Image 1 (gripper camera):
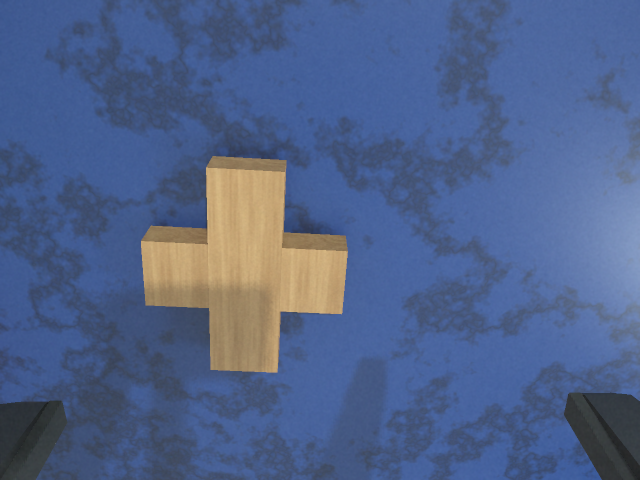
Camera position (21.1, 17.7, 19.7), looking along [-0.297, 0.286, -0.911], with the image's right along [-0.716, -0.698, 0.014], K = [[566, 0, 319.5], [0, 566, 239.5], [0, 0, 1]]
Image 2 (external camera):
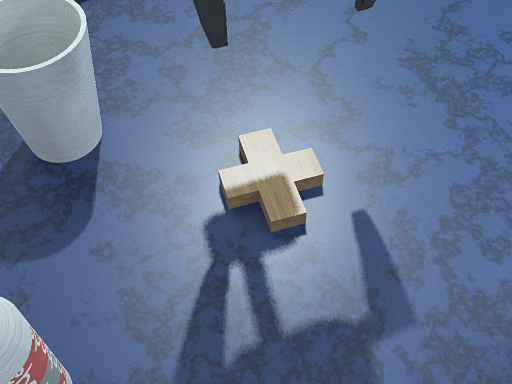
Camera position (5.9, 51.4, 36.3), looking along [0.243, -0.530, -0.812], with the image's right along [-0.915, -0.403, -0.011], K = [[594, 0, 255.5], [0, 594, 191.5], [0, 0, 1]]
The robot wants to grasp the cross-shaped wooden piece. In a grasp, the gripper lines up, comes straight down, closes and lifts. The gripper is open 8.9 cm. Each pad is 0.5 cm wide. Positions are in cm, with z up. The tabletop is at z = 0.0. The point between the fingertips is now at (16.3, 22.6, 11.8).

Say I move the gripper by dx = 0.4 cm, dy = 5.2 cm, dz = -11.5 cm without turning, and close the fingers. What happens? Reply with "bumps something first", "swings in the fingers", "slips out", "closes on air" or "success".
bumps something first

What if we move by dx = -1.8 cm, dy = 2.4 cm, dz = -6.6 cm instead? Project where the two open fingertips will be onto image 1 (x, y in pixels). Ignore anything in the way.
(156, 338) and (447, 334)

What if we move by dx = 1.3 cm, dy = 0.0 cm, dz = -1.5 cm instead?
(41, 323) and (496, 316)

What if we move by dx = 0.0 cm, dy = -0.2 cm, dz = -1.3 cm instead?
(97, 359) and (545, 352)
